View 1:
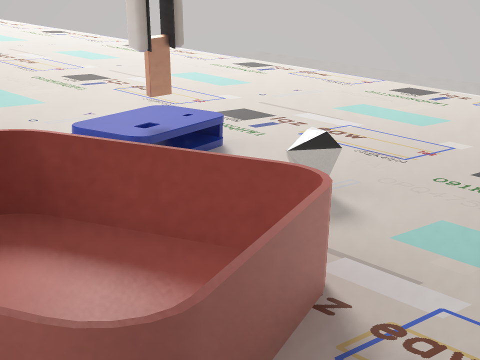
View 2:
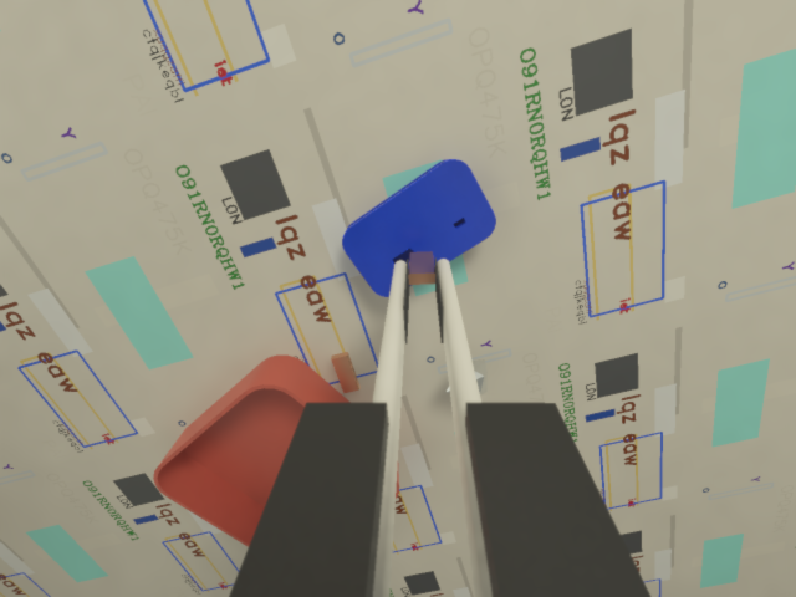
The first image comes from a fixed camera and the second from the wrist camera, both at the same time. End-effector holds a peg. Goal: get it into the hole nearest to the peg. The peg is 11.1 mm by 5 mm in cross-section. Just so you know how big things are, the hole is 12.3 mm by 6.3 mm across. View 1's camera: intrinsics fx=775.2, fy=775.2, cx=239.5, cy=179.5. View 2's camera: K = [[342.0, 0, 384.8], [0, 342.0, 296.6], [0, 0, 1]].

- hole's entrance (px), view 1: (147, 125)
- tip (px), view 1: (159, 94)
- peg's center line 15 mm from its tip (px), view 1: (157, 62)
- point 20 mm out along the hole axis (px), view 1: (147, 82)
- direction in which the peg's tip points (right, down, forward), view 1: [0.01, 0.93, 0.37]
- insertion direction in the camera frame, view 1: [-0.04, 0.96, 0.26]
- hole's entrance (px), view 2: (404, 259)
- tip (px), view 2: (421, 256)
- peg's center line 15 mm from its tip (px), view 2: (421, 268)
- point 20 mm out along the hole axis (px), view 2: (406, 270)
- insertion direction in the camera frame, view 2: [-0.01, -0.37, 0.93]
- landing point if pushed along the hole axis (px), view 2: (418, 250)
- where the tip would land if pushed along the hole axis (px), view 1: (158, 122)
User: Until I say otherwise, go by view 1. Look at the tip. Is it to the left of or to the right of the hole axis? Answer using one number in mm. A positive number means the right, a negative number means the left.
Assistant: 5.4
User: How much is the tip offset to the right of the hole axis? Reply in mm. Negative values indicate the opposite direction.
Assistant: 5.4
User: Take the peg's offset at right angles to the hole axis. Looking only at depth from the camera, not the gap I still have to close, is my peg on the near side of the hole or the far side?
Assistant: It's on the far side.
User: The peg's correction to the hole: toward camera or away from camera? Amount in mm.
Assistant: Toward camera, 7.1 mm.
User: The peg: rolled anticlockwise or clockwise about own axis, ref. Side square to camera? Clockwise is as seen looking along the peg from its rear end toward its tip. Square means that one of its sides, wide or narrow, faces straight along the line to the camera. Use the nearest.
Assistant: anticlockwise
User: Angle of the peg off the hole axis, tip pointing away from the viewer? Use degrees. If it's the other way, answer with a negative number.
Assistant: 6
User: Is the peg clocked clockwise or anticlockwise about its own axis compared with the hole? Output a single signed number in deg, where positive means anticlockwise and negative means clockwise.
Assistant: -30
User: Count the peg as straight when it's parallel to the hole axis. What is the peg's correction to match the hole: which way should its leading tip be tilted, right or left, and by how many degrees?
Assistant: Left, 3 degrees
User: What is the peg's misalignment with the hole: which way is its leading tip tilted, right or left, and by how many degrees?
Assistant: Right, 3 degrees
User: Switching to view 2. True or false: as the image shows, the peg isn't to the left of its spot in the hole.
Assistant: True
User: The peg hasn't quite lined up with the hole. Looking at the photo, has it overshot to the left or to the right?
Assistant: It has overshot to the right.
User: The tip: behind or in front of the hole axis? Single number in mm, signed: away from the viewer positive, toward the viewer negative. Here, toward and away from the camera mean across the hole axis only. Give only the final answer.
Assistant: -2.2
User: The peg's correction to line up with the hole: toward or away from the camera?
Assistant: Away
